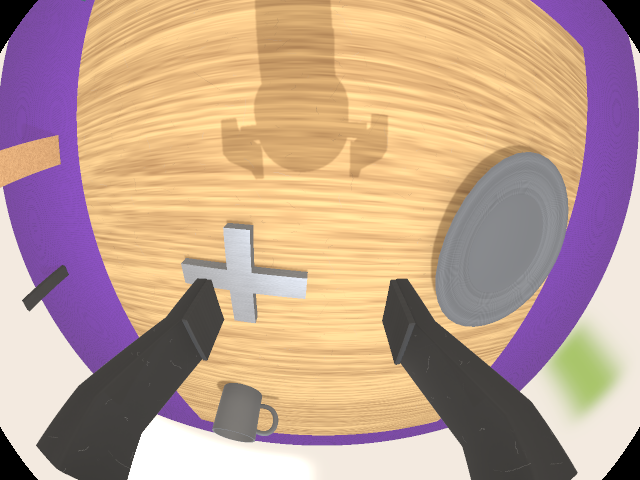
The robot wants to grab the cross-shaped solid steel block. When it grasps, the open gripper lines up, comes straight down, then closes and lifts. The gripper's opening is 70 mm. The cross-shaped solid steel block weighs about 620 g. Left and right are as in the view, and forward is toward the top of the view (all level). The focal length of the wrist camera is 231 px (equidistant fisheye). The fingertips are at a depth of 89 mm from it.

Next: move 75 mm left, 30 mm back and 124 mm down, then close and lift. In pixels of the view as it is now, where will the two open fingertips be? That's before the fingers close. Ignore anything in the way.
(203, 240) and (268, 239)

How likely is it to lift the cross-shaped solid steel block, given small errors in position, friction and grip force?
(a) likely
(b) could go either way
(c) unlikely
b
